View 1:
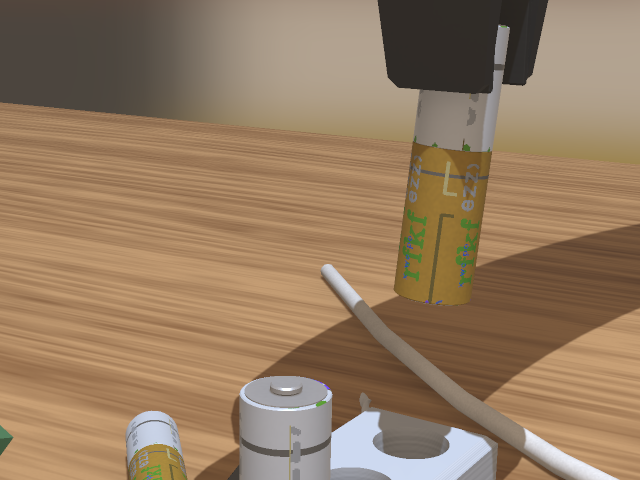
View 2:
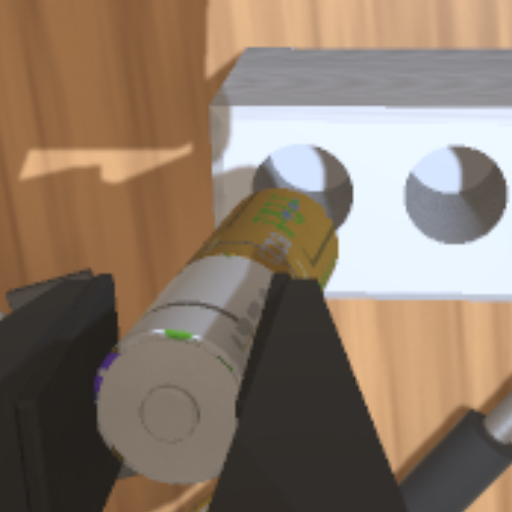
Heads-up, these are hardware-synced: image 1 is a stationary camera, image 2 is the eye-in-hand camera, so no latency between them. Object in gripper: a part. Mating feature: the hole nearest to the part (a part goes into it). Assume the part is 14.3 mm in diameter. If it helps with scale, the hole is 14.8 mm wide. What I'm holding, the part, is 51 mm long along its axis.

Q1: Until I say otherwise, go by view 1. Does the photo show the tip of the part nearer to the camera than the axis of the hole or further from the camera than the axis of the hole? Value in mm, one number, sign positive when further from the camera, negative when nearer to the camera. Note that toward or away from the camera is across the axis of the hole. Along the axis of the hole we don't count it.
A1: -1.2
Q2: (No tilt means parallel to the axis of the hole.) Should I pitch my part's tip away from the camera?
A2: Yes.
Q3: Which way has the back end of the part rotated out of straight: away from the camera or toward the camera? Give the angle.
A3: Away from the camera, 3°
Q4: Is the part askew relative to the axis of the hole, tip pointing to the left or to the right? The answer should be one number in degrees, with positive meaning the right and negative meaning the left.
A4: -5
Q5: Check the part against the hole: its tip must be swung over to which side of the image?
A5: Right
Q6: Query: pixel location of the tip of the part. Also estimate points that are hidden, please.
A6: (431, 296)
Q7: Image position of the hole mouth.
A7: (411, 442)
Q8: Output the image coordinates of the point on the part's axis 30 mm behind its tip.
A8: (453, 134)
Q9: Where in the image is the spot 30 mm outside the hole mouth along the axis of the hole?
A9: (417, 292)
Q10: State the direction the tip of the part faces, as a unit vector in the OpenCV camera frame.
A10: [-0.11, 0.97, 0.20]
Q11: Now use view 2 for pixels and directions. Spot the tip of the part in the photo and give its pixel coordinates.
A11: (281, 244)
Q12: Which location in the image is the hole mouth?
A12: (302, 194)
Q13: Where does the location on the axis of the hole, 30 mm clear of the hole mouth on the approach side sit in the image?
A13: (281, 267)
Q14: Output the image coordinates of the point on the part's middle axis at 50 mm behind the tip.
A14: (171, 410)
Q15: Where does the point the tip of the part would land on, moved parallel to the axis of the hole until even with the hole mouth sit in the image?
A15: (301, 174)
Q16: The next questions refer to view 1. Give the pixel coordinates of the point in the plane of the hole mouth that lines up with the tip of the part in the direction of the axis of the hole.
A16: (424, 446)
